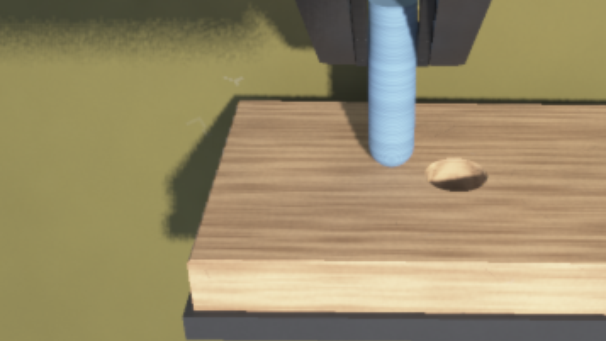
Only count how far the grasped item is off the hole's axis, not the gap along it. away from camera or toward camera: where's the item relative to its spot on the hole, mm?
away from camera, 3.0 mm
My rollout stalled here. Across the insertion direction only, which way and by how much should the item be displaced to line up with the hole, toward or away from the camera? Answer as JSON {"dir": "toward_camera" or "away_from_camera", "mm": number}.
{"dir": "toward_camera", "mm": 3.0}
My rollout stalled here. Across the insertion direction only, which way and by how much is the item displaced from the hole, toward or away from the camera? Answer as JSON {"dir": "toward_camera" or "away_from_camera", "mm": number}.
{"dir": "away_from_camera", "mm": 3.0}
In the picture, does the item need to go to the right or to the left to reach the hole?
It needs to go to the right.
